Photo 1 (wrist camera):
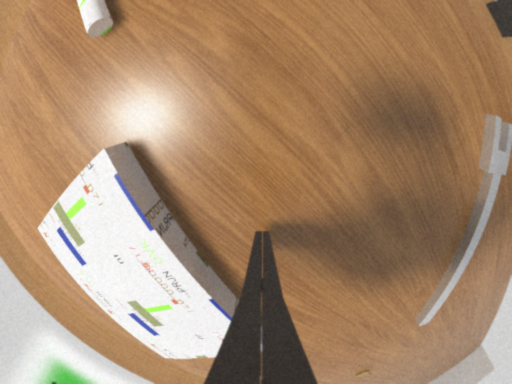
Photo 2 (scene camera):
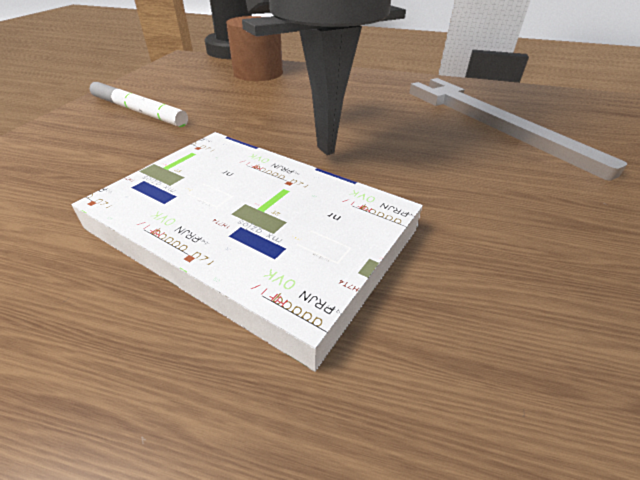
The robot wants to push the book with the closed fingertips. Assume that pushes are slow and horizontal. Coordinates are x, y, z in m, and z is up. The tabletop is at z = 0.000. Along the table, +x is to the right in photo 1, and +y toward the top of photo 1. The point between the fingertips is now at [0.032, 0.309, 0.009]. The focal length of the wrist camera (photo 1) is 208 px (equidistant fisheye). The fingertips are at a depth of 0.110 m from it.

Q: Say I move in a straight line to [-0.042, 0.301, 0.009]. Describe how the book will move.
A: It slides, and turns counterclockwise by about 15° (seen from above).
